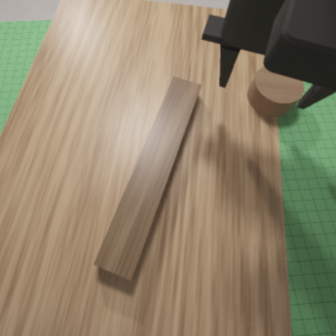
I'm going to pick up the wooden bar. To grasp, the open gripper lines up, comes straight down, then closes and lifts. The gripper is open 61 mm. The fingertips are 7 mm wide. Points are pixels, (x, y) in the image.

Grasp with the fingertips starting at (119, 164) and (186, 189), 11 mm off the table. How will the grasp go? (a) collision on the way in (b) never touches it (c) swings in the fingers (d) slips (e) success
e
